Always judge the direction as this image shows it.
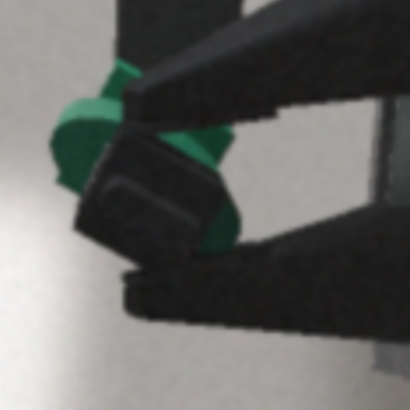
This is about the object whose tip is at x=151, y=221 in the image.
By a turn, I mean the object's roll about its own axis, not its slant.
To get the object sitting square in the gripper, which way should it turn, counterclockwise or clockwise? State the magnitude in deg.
29 degrees counterclockwise
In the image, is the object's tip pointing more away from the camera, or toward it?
toward
